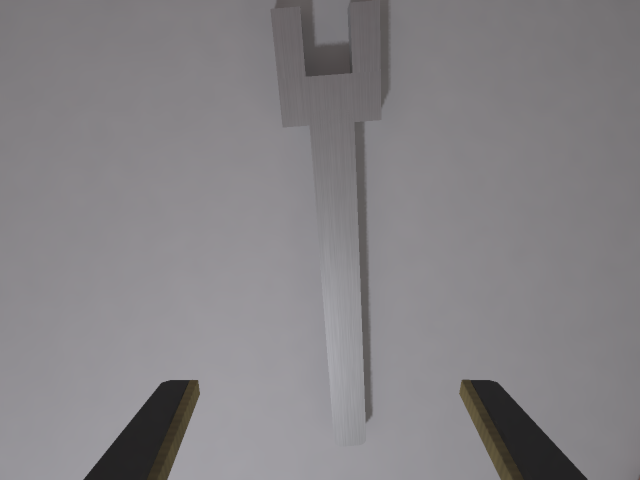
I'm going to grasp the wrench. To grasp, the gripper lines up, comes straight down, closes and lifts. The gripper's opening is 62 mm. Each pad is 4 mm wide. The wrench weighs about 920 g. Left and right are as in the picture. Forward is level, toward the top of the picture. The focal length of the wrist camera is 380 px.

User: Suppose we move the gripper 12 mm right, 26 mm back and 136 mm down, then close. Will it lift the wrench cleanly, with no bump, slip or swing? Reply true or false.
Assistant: false
